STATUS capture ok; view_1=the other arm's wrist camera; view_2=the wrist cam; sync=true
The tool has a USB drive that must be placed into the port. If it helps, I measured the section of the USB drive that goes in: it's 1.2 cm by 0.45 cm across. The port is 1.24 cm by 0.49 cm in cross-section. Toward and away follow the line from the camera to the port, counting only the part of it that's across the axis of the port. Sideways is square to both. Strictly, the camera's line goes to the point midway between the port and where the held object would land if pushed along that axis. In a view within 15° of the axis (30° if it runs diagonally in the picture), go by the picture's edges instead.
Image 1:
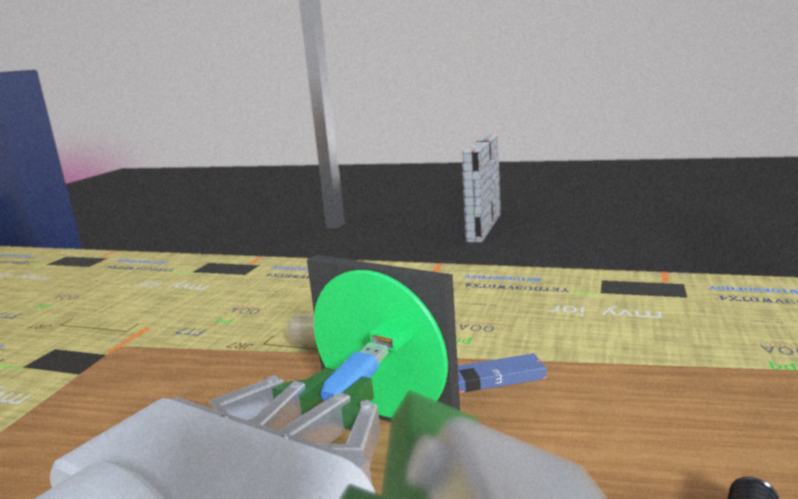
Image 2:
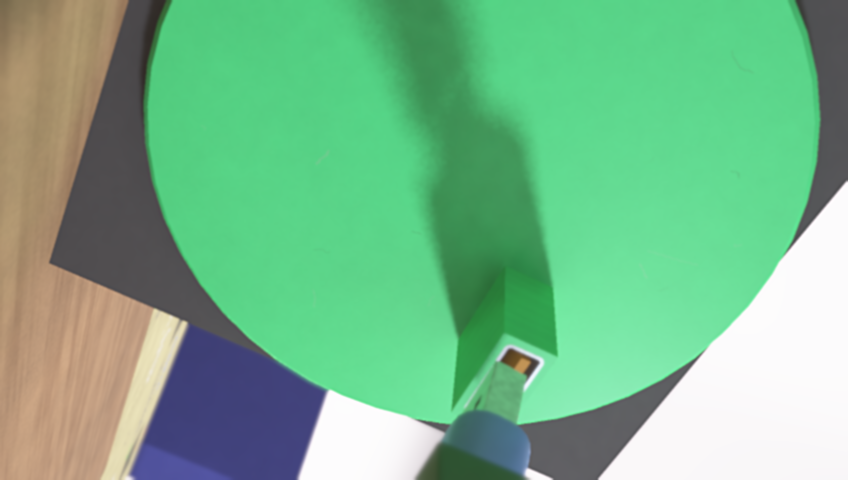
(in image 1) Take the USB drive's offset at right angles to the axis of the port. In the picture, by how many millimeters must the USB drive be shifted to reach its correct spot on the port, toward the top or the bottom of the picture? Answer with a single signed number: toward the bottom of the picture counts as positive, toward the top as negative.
-1.3 mm
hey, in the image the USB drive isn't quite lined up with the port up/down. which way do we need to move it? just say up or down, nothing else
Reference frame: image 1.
up
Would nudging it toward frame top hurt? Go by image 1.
No
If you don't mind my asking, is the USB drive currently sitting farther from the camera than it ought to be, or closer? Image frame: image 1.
farther
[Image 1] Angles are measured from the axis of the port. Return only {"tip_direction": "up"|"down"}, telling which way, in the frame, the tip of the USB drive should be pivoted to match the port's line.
{"tip_direction": "down"}
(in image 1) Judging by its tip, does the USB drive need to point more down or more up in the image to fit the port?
down
